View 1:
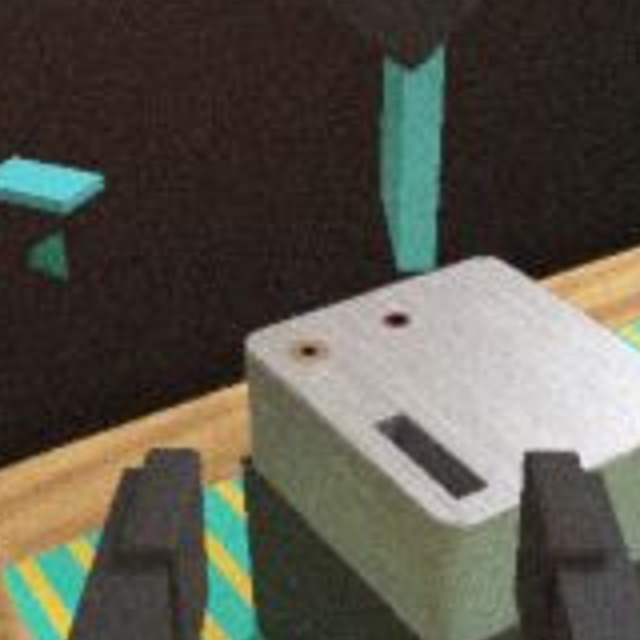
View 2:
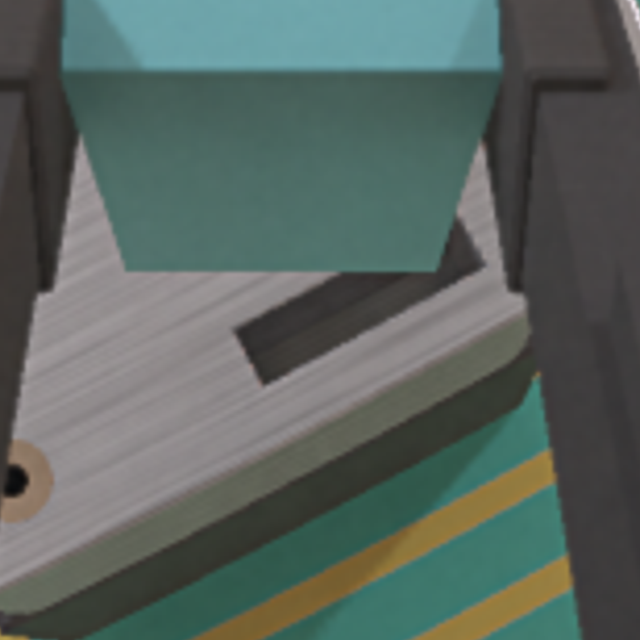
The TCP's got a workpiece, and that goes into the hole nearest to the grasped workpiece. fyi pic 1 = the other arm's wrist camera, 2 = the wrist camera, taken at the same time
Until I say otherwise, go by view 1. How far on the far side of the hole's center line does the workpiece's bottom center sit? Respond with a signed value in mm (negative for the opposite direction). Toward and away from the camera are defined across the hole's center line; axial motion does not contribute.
6.0
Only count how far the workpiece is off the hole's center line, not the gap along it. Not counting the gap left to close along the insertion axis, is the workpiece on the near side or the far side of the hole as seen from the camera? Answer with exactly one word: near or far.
far
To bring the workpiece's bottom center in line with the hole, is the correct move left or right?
right
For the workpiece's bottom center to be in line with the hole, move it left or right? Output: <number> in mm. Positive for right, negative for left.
4.9
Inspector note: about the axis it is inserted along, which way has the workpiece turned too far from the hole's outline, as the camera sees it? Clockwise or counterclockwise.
clockwise
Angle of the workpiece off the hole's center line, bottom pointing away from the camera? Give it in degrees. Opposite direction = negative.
3.0
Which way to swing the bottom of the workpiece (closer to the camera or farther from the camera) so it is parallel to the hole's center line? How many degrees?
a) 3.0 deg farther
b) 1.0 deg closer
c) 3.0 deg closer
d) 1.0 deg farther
c
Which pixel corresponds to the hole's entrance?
(428, 453)
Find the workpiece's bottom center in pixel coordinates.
(406, 230)
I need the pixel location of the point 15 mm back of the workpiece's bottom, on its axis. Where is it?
(408, 156)
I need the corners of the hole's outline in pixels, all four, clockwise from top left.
(371, 423), (401, 411), (488, 485), (457, 499)
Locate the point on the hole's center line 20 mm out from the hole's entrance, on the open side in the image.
(430, 368)
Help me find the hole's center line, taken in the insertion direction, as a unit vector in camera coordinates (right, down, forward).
[0.01, 0.79, 0.62]
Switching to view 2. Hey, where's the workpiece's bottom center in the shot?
(280, 239)
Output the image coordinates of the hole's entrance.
(360, 298)
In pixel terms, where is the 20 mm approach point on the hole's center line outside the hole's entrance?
(357, 259)
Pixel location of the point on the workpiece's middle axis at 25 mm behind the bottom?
(280, 158)
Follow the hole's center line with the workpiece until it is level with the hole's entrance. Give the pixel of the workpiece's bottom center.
(303, 333)
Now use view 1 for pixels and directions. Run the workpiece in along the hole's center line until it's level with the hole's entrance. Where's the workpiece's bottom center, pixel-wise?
(404, 435)
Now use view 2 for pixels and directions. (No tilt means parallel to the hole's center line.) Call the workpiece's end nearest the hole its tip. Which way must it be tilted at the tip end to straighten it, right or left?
right
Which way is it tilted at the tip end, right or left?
left
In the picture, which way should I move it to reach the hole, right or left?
right
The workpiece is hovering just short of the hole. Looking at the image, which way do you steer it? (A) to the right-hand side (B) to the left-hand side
A
